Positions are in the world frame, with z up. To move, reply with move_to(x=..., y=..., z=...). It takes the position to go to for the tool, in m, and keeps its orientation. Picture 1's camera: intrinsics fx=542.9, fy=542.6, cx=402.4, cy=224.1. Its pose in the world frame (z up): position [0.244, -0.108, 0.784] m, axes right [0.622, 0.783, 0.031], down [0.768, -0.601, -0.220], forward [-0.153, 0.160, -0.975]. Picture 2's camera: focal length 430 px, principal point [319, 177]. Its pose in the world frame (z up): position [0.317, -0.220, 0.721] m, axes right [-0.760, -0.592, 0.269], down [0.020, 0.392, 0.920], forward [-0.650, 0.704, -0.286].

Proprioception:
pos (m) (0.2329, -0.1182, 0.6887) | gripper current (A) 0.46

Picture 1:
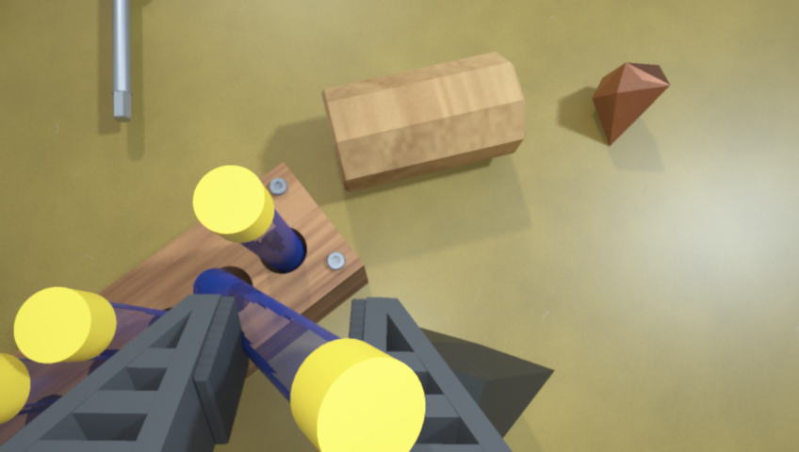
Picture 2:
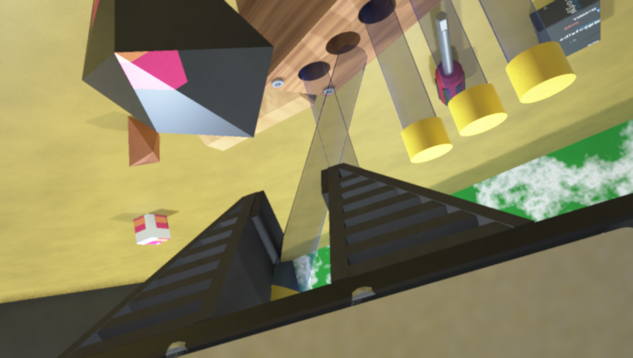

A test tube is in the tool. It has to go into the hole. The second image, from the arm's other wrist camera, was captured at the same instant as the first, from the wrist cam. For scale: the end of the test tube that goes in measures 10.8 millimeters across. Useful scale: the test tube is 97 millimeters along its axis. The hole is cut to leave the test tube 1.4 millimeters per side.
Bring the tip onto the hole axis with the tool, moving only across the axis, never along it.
move_to(x=0.2344, y=-0.1165, z=0.6887)
